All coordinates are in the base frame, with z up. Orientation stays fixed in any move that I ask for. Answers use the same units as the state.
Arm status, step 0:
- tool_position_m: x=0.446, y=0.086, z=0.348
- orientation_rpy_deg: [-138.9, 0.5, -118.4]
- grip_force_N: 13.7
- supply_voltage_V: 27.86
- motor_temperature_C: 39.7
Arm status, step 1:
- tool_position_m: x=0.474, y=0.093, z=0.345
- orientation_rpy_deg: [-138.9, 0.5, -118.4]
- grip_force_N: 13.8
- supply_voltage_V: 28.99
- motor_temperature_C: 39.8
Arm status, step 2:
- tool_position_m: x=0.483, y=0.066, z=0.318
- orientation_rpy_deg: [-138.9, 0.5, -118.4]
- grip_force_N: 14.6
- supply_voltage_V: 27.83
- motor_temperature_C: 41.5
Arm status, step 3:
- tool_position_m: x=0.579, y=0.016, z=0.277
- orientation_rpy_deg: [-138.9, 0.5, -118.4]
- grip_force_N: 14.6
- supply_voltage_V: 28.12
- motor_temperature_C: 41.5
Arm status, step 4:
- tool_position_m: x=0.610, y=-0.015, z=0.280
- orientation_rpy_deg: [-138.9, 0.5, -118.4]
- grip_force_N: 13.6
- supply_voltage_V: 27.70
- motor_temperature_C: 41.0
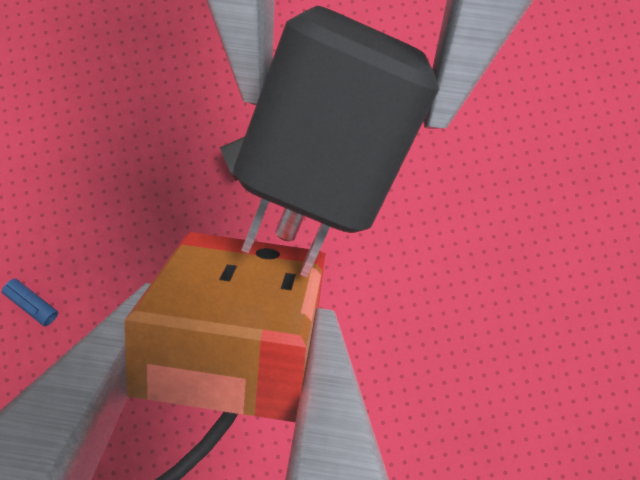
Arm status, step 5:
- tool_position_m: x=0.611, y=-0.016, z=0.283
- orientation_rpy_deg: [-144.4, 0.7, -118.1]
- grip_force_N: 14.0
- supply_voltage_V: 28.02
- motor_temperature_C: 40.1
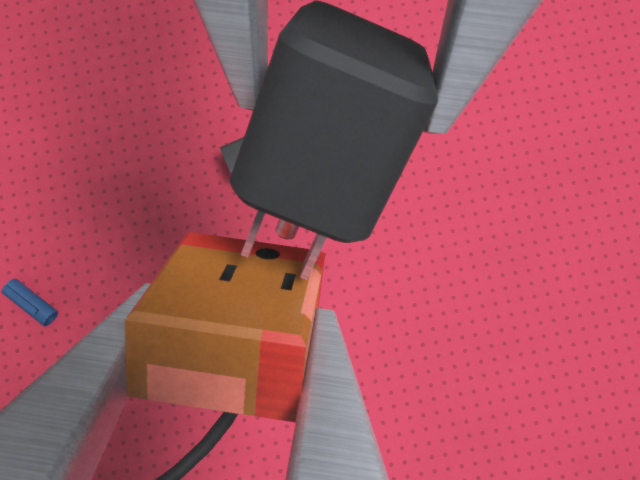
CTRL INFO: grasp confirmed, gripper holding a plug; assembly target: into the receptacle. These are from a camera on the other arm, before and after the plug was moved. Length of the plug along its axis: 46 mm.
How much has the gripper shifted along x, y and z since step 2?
x=0.128, y=-0.082, z=-0.035
